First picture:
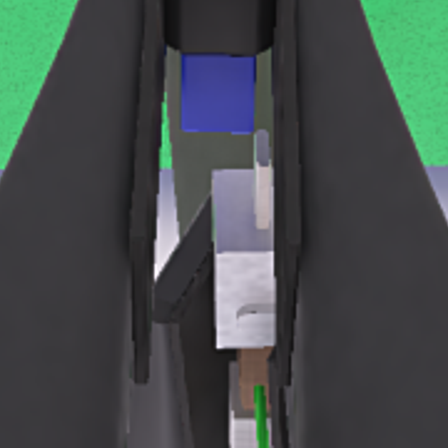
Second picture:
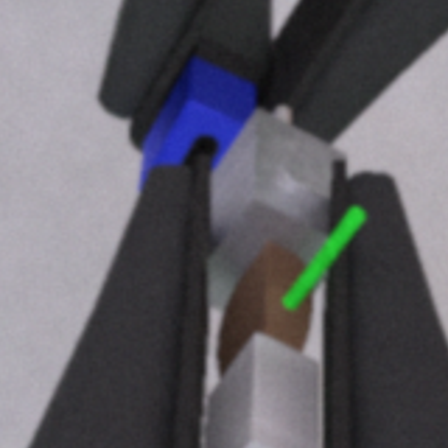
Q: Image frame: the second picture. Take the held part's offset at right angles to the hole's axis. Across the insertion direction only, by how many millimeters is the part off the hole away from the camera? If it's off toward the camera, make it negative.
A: -4 mm

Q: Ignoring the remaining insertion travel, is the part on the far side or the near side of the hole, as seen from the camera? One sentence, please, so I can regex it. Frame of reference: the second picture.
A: It is on the near side.

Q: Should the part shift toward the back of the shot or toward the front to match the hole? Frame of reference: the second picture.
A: Toward the back

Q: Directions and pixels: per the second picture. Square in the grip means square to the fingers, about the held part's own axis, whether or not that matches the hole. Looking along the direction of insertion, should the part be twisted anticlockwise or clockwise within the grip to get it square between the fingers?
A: anticlockwise

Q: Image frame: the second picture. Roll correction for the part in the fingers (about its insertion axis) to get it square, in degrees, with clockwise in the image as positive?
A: -29°

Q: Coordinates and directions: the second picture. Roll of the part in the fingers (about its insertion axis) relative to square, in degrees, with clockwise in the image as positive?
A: 29°

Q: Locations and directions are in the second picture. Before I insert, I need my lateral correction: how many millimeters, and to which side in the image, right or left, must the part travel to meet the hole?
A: 6 mm, left

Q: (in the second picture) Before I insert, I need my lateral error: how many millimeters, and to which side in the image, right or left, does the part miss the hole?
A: 6 mm, right

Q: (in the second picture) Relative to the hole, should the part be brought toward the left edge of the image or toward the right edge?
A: It should be brought toward the left edge.

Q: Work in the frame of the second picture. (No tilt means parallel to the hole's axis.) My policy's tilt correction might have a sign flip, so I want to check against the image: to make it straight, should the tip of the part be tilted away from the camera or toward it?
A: The tip should be tilted away from the camera.

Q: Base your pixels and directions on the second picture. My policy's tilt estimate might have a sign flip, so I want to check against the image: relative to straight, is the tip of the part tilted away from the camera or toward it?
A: The tip is tilted toward the camera.
